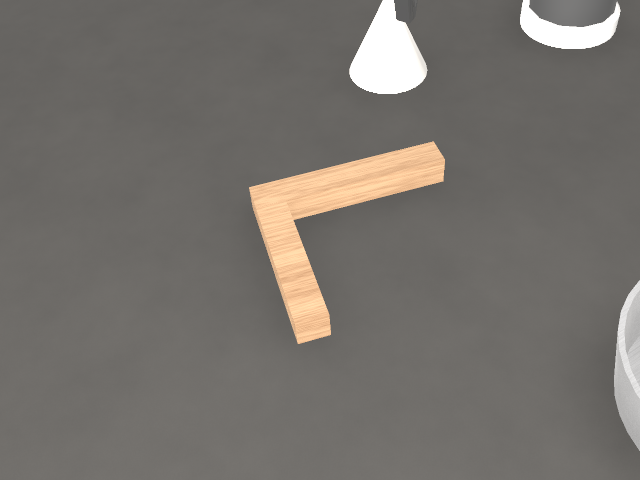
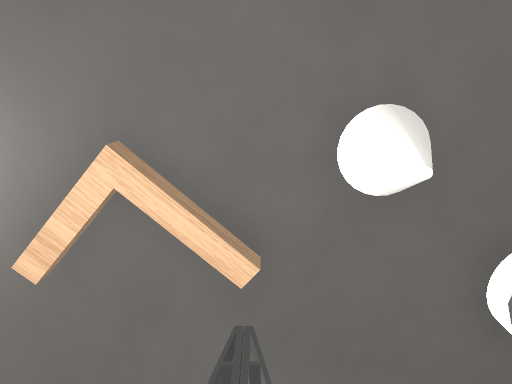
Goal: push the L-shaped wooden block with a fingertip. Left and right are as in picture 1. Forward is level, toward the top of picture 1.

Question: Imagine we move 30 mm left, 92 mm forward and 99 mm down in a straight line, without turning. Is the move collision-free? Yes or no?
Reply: Yes
